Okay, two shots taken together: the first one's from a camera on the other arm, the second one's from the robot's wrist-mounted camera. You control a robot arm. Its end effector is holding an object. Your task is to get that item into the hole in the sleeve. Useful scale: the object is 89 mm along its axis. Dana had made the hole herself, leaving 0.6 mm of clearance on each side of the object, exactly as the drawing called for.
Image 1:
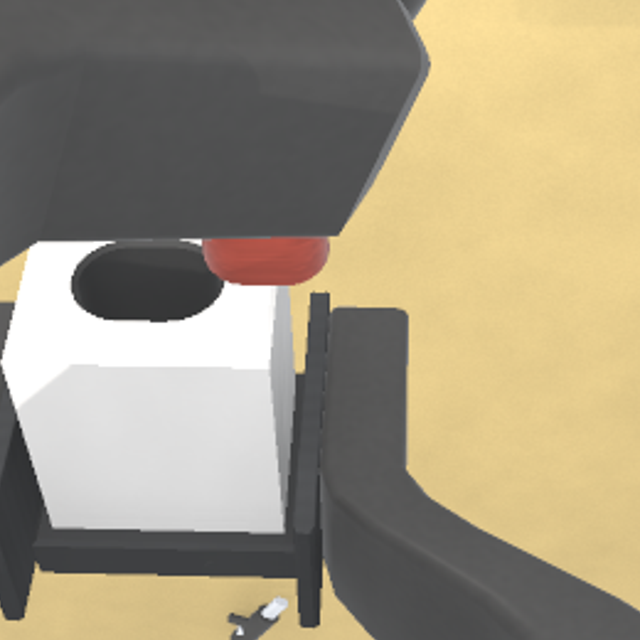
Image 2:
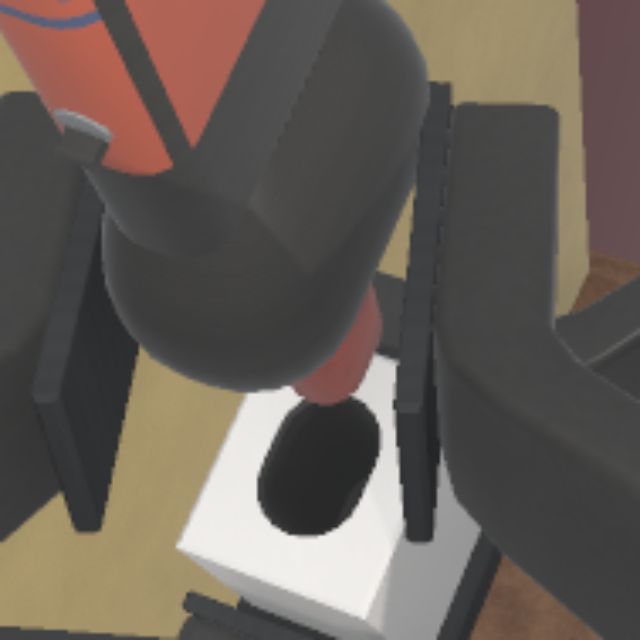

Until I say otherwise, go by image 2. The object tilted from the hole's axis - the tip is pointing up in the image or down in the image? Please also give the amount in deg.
Up, 3°
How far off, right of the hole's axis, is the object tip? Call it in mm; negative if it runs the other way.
1.0
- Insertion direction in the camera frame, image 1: [0.02, 0.63, 0.78]
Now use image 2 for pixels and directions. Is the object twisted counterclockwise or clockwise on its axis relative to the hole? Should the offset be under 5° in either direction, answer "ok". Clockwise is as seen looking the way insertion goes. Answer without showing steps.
ok
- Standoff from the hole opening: 0.5 mm
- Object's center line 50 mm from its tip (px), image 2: (227, 57)
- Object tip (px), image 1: (266, 253)
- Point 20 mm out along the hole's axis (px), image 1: (107, 50)
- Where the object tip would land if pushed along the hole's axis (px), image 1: (267, 258)
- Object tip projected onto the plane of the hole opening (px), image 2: (336, 351)
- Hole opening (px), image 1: (148, 279)
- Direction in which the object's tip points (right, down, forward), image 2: [0.01, 0.34, 0.94]
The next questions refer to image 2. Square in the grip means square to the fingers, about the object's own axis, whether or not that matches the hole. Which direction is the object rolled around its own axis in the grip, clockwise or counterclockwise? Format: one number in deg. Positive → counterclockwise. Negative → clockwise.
-19
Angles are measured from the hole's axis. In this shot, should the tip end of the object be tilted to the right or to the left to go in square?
It should be tilted to the right.
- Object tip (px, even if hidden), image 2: (335, 348)
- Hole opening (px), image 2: (319, 463)
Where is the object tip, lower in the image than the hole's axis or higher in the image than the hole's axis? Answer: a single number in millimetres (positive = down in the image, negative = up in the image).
-8.6
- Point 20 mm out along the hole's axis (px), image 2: (239, 376)
